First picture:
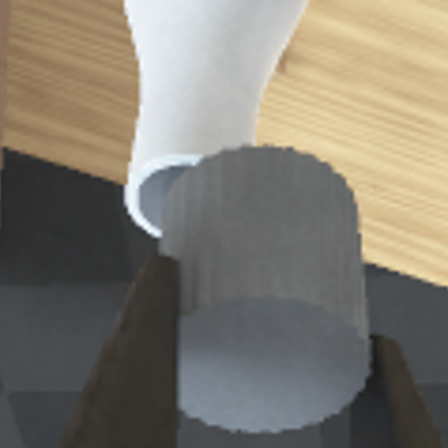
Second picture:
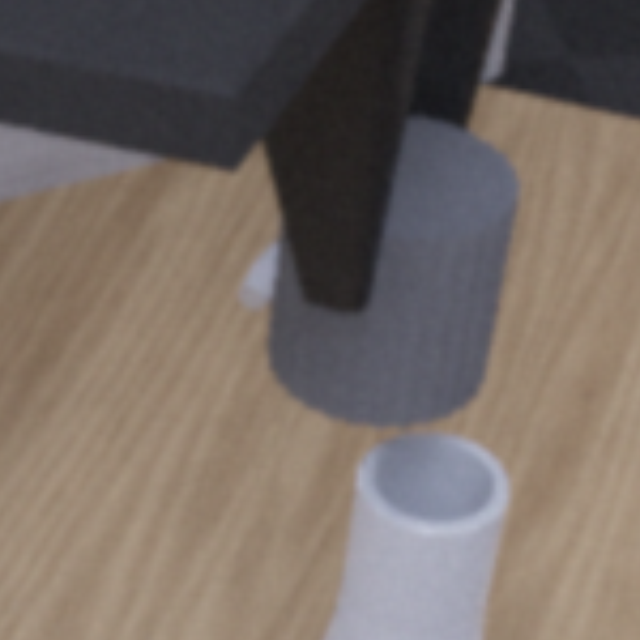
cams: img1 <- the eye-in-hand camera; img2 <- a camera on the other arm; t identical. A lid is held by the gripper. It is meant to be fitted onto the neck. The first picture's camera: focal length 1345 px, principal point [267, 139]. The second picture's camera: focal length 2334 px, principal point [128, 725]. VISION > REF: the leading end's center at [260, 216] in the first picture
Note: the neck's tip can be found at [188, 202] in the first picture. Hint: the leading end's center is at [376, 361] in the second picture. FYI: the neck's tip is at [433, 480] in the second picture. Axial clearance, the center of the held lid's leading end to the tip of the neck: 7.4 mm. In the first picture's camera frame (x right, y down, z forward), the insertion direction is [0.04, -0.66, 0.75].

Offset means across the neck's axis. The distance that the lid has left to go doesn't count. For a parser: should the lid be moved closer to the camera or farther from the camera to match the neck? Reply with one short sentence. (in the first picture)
It should be moved farther from the camera.
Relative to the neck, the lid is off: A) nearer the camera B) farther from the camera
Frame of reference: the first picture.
A
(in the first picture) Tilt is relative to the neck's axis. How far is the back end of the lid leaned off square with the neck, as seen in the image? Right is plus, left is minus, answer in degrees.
3°
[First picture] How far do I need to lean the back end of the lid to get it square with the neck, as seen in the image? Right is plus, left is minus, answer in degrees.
-3°
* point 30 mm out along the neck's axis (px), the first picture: [161, 418]
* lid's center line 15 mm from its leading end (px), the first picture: [261, 325]
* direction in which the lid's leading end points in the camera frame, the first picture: [-0.01, -0.67, 0.74]
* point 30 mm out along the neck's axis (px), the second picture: [480, 218]
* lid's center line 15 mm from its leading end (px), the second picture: [395, 225]
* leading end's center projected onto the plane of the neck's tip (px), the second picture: [367, 420]
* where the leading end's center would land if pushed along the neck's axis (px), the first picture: [263, 169]
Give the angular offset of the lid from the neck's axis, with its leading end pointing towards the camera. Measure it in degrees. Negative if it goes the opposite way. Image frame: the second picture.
3
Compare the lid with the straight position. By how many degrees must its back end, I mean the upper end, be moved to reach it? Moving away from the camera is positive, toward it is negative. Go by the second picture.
-3°
